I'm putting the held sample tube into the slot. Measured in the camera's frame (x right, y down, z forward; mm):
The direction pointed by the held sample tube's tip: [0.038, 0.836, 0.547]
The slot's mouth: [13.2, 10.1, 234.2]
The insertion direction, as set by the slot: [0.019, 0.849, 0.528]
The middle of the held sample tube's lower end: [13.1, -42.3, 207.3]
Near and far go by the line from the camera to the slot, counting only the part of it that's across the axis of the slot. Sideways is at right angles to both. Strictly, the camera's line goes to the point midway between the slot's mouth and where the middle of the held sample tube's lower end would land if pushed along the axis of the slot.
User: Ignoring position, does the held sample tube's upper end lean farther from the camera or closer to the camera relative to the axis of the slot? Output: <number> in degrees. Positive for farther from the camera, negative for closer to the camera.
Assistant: -1
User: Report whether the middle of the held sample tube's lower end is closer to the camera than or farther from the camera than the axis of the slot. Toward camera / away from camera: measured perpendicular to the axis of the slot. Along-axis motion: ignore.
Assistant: farther
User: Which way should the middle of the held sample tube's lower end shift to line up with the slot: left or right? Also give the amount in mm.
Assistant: left, 0.6 mm
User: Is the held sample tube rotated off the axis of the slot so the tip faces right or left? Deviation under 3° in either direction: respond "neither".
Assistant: neither
